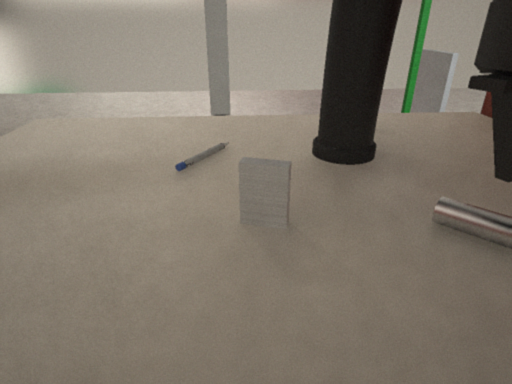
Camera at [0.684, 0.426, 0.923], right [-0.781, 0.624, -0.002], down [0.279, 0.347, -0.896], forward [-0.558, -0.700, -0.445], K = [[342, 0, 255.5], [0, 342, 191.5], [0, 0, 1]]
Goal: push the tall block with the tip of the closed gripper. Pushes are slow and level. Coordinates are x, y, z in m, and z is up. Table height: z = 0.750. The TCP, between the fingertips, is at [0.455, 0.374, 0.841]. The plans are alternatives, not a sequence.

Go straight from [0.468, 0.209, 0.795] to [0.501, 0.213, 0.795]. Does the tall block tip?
Yes.

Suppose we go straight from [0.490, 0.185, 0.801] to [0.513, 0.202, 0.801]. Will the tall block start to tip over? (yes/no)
yes
